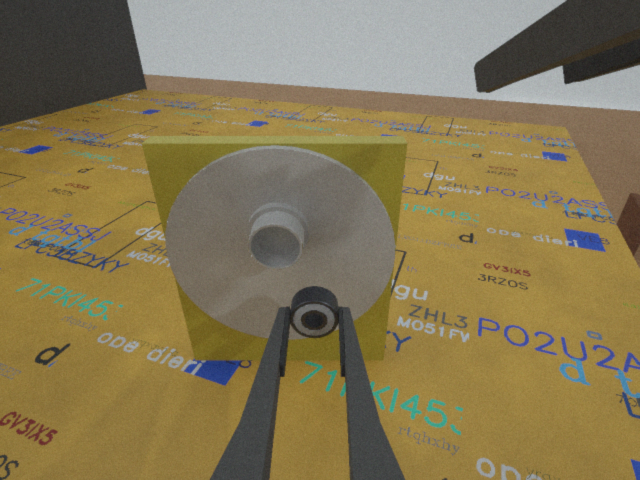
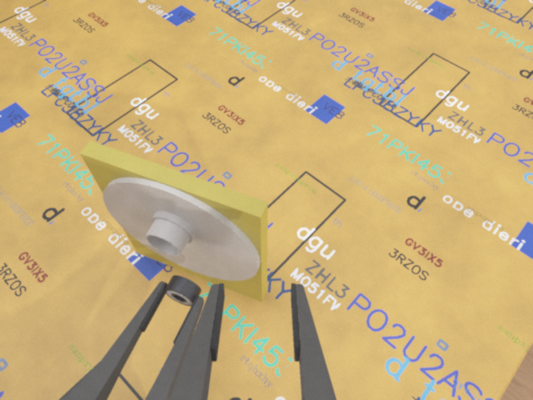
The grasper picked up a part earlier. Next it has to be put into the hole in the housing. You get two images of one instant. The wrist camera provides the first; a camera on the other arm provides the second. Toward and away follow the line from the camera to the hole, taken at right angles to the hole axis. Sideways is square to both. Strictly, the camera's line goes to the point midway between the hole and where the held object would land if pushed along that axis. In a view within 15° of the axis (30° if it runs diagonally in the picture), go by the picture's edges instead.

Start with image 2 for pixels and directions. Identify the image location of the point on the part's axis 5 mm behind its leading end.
x=182, y=291
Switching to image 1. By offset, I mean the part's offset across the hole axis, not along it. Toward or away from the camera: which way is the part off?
Away from the camera
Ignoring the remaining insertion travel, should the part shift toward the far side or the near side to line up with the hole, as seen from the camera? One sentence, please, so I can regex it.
It should shift toward the near side.
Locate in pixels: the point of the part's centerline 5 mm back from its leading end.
x=314, y=312
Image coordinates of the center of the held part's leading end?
x=314, y=305
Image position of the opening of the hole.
x=275, y=247
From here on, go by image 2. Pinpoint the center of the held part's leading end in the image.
x=186, y=284
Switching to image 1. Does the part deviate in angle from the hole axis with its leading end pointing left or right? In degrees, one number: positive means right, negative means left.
0
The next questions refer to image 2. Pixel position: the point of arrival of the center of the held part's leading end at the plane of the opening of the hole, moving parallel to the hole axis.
x=193, y=271
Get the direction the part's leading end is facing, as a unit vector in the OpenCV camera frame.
[0.37, -0.76, 0.53]
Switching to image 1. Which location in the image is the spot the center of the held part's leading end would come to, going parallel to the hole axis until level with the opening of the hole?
x=315, y=291
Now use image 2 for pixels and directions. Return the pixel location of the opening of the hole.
x=162, y=245
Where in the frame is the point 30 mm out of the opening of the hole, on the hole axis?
x=135, y=291
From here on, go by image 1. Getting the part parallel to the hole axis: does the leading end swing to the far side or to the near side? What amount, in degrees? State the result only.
near side, 2 degrees
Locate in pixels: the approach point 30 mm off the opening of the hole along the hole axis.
x=265, y=295
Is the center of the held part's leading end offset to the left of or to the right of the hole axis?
right
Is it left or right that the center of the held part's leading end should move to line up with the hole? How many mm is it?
left, 18.9 mm
